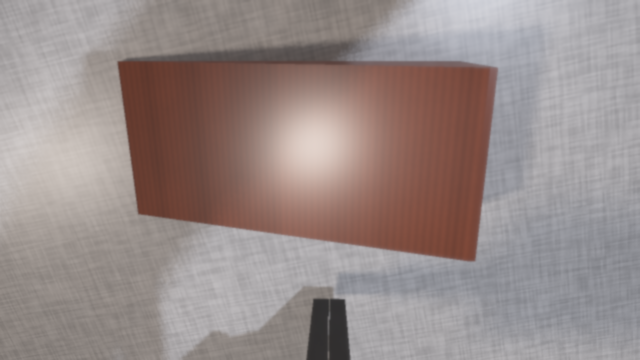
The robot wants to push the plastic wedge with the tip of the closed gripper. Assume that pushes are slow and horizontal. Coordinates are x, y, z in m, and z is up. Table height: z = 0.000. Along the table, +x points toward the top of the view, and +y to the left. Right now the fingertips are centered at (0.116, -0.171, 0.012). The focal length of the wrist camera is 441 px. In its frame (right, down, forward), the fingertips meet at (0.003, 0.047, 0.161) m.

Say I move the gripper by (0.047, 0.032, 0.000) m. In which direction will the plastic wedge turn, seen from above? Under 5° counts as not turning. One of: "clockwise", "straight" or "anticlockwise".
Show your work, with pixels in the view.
The push goes from (329, 307) to (234, 184).
In the view, it goes mostly up.
The center of mass is at (335, 149).
The push's line passes left of the center of mass.
Pushing up, left of the center of mass, turns it clockwise.
Answer: clockwise
